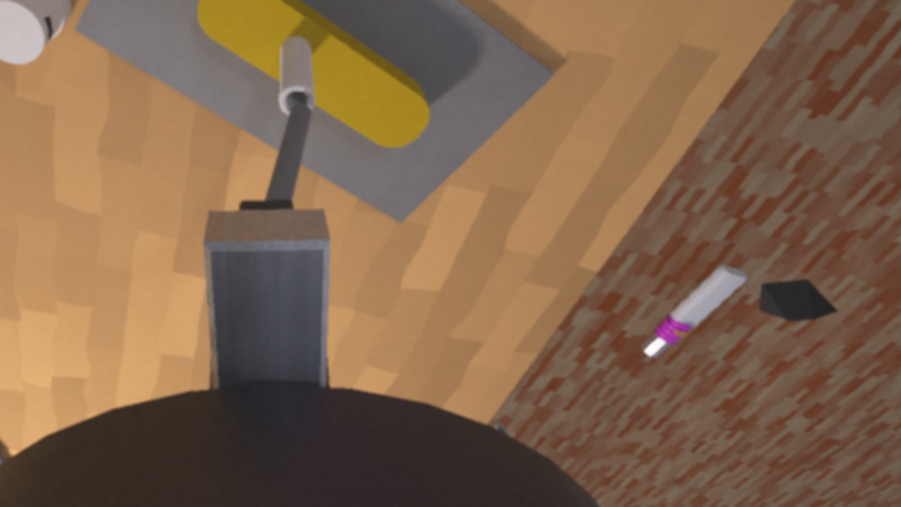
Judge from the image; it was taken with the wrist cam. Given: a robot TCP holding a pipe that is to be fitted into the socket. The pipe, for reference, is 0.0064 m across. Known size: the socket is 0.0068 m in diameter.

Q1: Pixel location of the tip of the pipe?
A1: [300, 113]
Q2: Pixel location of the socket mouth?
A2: [297, 101]
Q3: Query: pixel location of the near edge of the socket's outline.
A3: [296, 91]
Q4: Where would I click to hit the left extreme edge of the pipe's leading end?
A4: [290, 113]
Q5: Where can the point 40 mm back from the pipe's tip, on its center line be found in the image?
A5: [281, 187]
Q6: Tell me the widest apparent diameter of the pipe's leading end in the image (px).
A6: 22 px
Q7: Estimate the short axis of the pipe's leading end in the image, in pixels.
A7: 19 px
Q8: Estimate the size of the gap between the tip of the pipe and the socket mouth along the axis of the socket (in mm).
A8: 2.3 mm
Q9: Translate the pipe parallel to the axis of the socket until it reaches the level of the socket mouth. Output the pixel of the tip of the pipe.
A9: [300, 109]
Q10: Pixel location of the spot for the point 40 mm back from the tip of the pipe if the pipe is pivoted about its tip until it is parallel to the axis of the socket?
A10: [304, 192]
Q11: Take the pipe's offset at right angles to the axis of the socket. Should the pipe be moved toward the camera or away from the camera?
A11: toward the camera
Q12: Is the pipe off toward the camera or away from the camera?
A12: away from the camera
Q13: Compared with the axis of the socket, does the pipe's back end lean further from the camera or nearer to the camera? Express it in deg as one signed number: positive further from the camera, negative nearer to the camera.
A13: -2
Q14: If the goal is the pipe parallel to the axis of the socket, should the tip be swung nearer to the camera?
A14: Yes
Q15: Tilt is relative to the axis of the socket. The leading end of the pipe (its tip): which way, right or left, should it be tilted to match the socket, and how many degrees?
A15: Left, 8°
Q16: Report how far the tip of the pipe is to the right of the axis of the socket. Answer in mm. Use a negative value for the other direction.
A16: +1.0
